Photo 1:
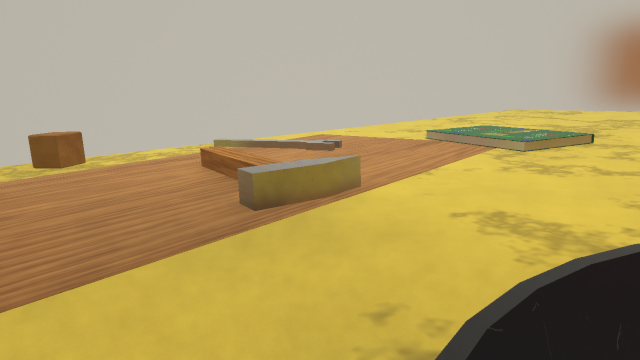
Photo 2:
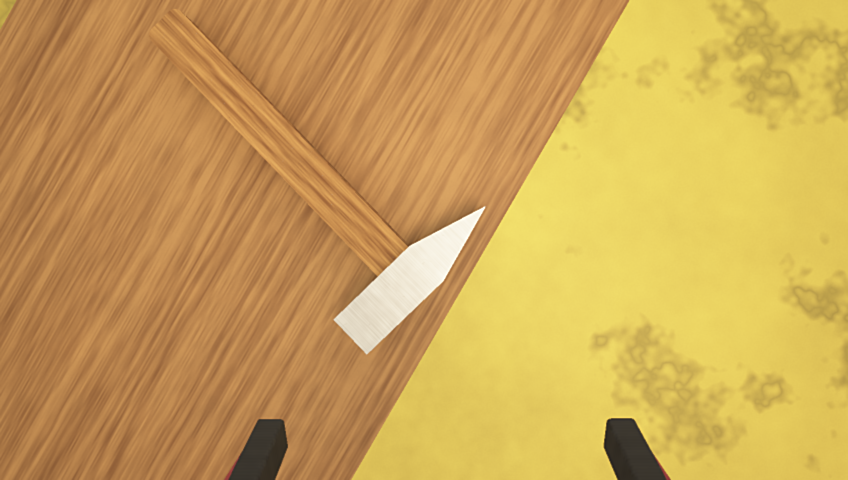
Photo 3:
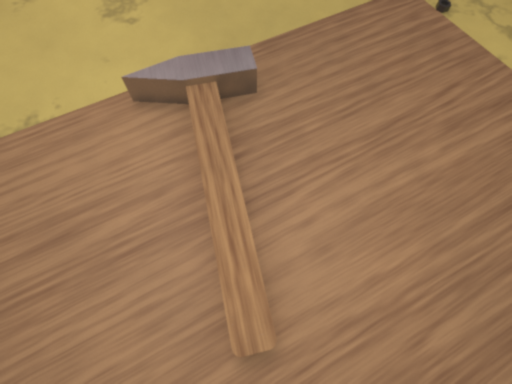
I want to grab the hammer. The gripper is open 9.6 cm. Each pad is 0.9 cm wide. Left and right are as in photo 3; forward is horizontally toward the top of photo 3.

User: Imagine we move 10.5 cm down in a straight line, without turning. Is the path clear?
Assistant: Yes.
